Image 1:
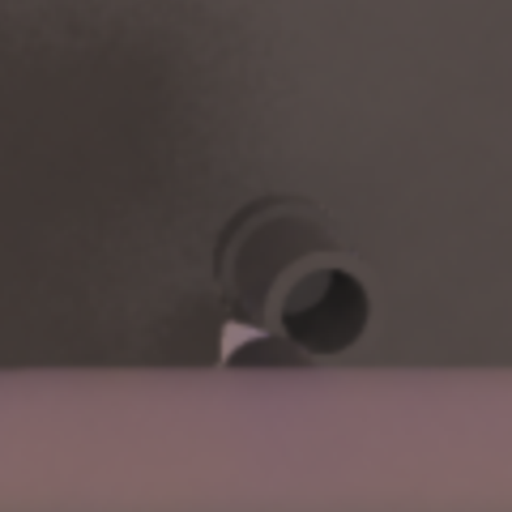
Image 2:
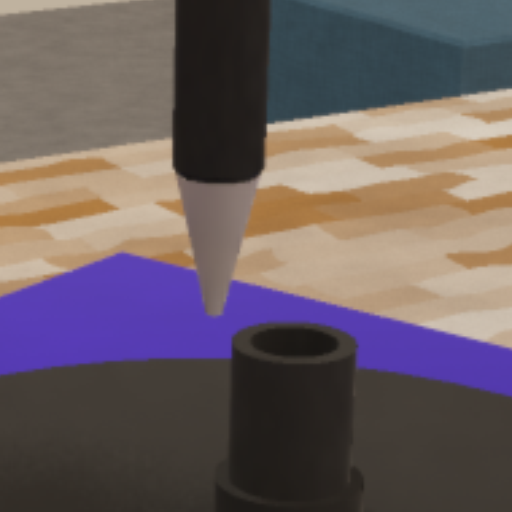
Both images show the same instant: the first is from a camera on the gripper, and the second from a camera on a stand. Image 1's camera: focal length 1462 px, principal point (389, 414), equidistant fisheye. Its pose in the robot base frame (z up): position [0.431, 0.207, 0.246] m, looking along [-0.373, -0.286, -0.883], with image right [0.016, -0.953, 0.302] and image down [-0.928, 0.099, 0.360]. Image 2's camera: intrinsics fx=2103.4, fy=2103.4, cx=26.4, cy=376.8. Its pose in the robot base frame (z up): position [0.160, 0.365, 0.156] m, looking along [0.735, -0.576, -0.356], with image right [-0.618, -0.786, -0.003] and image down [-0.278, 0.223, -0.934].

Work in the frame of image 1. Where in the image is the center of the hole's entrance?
(325, 312)
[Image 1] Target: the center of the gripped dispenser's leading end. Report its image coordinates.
(231, 330)
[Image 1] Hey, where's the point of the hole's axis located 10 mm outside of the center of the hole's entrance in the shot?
(344, 333)
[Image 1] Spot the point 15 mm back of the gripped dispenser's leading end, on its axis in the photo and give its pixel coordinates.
(255, 366)
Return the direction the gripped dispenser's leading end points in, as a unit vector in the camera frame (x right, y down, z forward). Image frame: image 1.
[-0.30, -0.36, 0.88]
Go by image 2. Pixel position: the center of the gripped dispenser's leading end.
(213, 313)
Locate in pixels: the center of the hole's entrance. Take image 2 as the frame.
(294, 342)
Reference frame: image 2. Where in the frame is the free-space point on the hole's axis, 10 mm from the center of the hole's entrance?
(297, 277)
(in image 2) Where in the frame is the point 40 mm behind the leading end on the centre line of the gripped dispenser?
(222, 35)
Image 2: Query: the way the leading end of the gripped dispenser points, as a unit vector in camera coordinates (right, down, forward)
[0.00, 0.93, 0.36]
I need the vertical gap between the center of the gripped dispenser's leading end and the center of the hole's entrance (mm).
7.6 mm
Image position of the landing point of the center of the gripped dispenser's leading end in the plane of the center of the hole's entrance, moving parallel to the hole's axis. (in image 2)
(212, 363)
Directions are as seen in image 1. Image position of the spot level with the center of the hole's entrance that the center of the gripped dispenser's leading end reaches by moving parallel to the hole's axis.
(220, 314)
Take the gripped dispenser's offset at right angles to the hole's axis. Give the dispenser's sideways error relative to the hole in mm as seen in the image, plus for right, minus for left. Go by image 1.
-15.5 mm
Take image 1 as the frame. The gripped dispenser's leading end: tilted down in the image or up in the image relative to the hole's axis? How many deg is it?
0.0°
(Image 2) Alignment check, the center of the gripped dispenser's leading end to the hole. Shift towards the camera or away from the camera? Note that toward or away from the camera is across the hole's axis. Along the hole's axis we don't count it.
away
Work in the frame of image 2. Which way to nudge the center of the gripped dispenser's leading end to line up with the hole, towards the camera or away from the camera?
away
